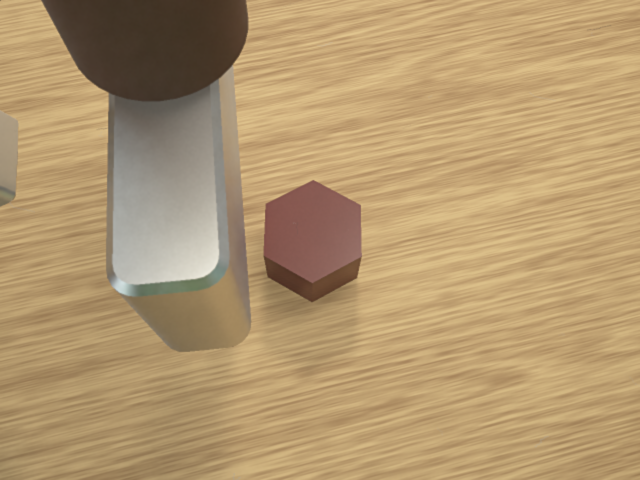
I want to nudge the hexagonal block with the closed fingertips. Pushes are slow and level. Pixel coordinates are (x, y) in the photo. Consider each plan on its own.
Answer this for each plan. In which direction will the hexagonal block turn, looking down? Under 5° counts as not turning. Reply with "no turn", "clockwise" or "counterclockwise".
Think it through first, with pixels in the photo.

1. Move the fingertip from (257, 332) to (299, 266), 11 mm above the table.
Center of mass: (312, 242)
The line of the push goes through the center of mass.
That leaves almost no lever to turn it.
Answer: no turn

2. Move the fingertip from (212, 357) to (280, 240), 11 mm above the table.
Center of mass: (312, 242)
Looking along the push, its line passes 14 mm left of the center of mass.
Pushing on the left turns it clockwise.
Answer: clockwise

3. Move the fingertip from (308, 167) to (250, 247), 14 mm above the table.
Center of mass: (312, 242)
Looking along the push, its line passes 23 mm right of the center of mass.
Pushing on the right turns it counterclockwise.
Answer: counterclockwise

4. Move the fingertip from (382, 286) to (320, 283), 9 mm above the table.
Center of mass: (312, 242)
Looking along the push, its line passes 18 mm left of the center of mass.
Pushing on the left turns it clockwise.
Answer: clockwise

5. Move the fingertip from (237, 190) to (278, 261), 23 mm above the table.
Center of mass: (312, 242)
Looking along the push, its line passes 19 mm right of the center of mass.
Pushing on the right turns it counterclockwise.
Answer: counterclockwise
